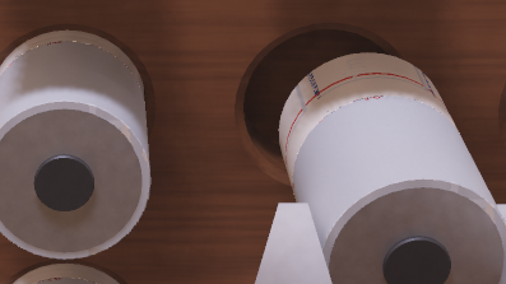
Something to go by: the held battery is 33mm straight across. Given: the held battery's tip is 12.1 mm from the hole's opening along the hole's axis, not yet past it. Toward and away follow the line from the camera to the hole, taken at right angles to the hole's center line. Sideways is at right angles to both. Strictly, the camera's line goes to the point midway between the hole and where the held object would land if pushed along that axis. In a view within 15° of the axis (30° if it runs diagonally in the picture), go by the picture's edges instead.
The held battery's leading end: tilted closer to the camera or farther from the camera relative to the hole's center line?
Closer

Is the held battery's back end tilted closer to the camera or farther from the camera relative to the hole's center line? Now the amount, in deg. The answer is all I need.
3° farther

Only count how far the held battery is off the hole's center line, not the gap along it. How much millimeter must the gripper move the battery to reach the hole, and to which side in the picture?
5.4 mm to the left

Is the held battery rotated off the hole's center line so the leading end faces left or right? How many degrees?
0°

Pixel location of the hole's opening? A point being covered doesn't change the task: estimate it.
[325, 108]

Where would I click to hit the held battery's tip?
[361, 127]

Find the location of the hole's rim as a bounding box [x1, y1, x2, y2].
[244, 32, 407, 181]

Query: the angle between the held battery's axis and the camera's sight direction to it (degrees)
25

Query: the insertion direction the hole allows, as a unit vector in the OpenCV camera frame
[0.12, -0.38, 0.92]

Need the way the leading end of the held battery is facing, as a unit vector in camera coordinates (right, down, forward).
[0.09, -0.43, 0.90]

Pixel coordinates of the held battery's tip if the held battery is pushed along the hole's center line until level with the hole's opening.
[353, 108]
